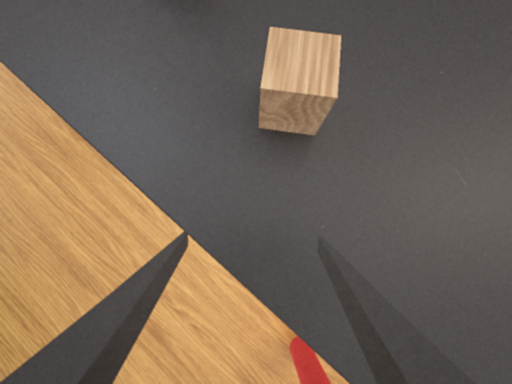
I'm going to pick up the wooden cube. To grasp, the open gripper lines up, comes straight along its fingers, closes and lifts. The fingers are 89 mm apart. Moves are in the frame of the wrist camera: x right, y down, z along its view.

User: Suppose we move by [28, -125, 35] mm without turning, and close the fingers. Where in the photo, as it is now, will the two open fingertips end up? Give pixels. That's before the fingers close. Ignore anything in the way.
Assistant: [234, 82] and [338, 87]

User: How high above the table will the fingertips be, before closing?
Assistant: 28 mm

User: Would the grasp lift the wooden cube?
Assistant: Yes.
